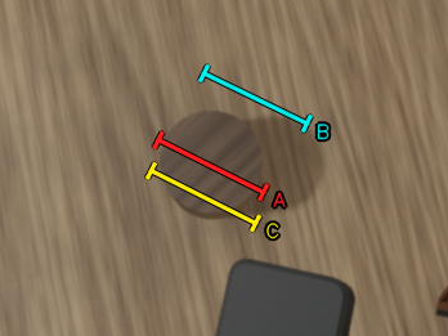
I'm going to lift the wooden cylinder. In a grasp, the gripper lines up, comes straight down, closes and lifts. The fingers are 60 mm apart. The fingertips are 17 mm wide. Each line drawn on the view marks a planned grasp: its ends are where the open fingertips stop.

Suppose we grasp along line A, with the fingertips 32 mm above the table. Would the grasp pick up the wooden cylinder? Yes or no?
Yes
